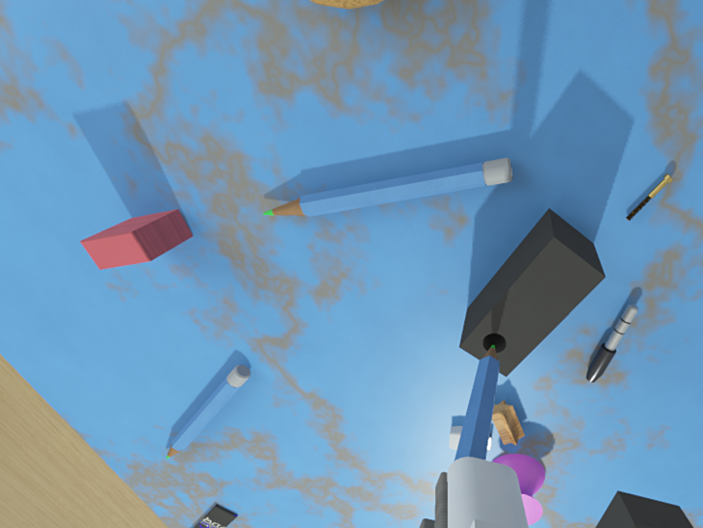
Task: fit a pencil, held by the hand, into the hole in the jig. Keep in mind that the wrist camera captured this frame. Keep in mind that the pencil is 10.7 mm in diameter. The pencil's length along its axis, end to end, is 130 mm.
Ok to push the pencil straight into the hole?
Not yet. Tilt the pencil's back end 2 degrees to the right and 10 degrees further from the camera, pivoting on its leading end. Move the pencil 1.4 mm nearer to the camera. Then guide it straight in.
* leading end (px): [493, 345]
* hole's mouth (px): [494, 343]
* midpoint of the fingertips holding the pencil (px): [467, 510]
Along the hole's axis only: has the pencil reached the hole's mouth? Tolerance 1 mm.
yes
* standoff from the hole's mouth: 0.2 mm
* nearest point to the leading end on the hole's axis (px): [494, 343]
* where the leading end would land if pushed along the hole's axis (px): [493, 345]
